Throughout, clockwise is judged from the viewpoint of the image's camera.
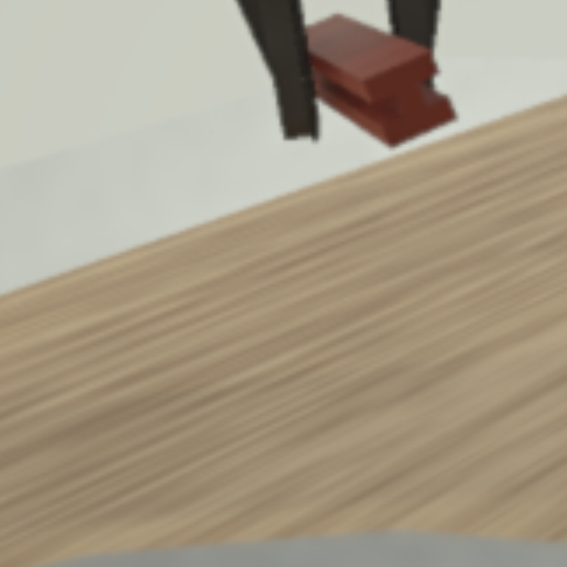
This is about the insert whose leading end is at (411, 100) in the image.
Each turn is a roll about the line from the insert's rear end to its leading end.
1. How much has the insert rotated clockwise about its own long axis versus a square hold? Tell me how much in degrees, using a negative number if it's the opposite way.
-14
